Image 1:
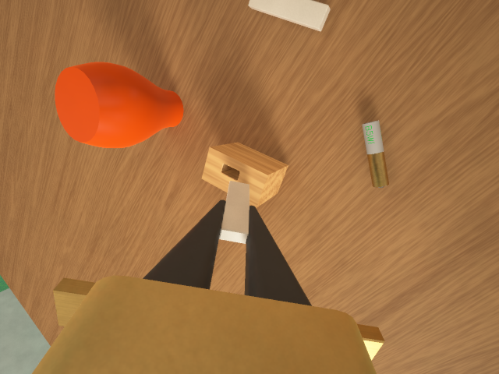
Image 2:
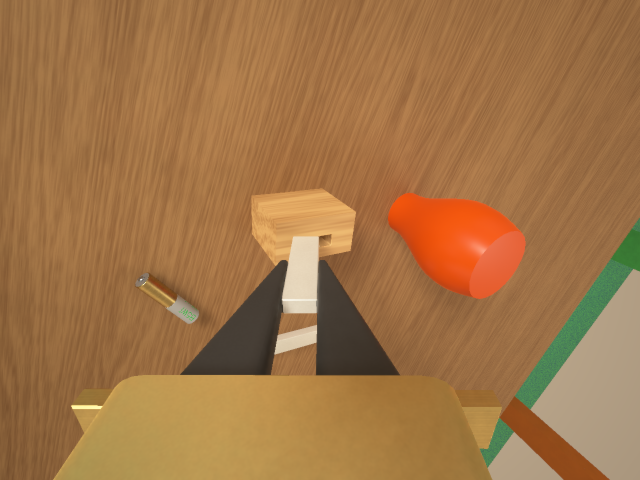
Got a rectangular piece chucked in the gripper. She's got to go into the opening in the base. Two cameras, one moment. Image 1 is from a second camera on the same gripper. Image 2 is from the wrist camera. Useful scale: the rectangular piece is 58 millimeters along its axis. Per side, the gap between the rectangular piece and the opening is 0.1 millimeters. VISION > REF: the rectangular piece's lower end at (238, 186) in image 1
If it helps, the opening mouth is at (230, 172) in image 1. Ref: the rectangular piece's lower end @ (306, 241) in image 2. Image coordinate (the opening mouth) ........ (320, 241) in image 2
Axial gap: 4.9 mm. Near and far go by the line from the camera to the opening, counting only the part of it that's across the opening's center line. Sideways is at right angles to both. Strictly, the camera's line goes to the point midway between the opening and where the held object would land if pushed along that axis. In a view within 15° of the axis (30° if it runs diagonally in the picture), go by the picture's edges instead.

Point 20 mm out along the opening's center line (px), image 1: (214, 177)
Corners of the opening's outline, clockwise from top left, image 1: (223, 163), (239, 171), (237, 180), (220, 172)
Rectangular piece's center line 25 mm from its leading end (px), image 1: (237, 204)
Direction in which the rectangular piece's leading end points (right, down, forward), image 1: [0.01, -0.44, 0.90]
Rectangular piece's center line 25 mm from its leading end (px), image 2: (303, 264)
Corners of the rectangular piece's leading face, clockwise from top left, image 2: (294, 237), (318, 237), (318, 246), (294, 246)
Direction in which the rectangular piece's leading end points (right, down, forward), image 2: [0.01, -0.44, 0.90]
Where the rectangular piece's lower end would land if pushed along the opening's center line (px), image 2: (302, 237)
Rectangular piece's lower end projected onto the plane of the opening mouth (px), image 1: (242, 184)

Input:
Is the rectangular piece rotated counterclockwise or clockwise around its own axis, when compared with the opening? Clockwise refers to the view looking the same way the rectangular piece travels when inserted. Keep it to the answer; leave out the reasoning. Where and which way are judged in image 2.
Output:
Counterclockwise

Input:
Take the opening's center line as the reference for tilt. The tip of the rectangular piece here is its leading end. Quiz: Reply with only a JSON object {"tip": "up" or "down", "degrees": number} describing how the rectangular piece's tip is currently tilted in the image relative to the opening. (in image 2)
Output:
{"tip": "up", "degrees": 19}

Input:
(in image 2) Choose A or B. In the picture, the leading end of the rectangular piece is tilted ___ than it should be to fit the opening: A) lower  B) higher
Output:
B

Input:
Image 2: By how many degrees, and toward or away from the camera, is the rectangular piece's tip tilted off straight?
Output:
22 degrees, away from the camera.

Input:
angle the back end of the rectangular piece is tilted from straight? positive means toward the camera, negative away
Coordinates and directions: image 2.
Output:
+22°

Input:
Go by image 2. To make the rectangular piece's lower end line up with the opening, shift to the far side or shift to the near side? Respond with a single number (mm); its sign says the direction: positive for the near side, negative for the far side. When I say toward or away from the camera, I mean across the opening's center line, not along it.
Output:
-11.8

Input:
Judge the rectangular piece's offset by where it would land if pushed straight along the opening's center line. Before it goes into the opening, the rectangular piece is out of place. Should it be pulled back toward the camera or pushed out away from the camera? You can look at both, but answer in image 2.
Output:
Pushed out

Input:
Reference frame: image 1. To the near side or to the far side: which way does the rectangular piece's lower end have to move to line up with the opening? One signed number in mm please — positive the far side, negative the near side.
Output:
5.4

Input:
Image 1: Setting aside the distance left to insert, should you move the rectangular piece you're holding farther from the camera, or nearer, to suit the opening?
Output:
Farther
